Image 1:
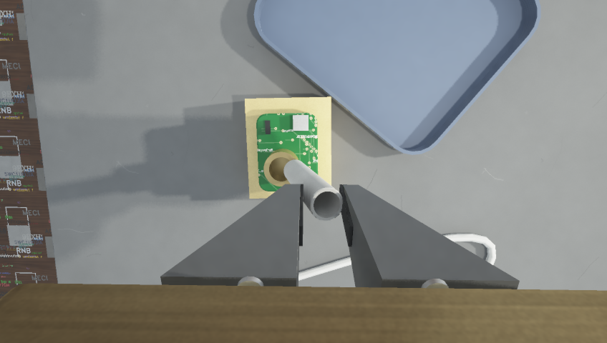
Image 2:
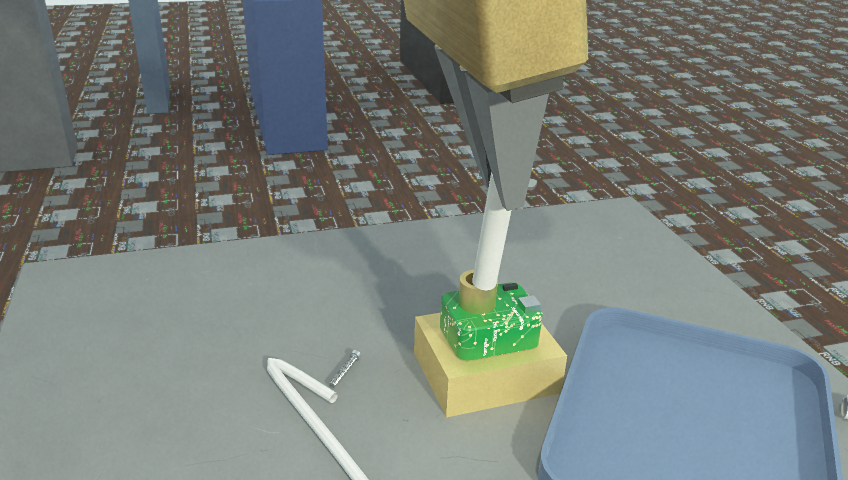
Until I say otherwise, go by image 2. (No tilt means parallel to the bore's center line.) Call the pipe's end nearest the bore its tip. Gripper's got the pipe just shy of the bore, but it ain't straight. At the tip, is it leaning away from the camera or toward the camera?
Away

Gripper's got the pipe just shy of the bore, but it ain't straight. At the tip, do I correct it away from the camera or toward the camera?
Toward

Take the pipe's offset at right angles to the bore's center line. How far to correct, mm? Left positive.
3.1 mm

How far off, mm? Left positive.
-3.1 mm

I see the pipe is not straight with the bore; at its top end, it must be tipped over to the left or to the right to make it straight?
It must be tipped to the left.

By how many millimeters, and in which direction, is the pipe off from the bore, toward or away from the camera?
7.5 mm toward the camera
